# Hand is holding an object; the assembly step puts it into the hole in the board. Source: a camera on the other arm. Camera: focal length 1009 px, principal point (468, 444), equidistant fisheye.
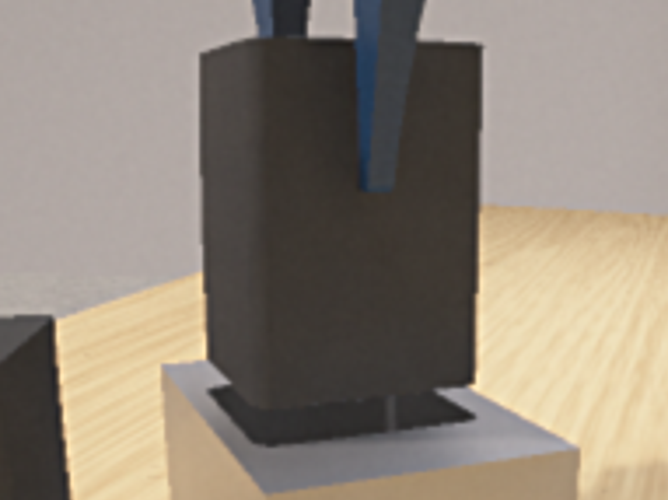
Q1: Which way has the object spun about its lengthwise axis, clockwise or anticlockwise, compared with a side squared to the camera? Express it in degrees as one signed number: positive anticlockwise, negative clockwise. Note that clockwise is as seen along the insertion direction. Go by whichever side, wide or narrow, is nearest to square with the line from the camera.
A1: 19
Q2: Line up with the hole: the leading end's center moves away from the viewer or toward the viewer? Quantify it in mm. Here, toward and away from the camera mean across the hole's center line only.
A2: Can't tell exactly from this view: somewhere between 7.0 mm toward and 6.0 mm away. A closer look or another angle would help.
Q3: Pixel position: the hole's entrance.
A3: (334, 402)
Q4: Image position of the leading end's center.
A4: (334, 370)
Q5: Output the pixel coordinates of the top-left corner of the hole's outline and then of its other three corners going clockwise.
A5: (202, 387), (393, 367), (485, 419), (257, 449)
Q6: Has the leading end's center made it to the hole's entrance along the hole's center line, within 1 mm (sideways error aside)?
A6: no
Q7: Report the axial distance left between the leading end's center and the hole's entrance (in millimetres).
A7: 7.7
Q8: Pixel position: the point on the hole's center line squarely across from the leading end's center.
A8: (334, 369)
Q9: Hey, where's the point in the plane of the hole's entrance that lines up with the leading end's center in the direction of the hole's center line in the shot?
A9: (335, 403)
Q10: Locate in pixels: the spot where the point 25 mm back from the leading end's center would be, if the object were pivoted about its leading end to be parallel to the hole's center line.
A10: (333, 259)
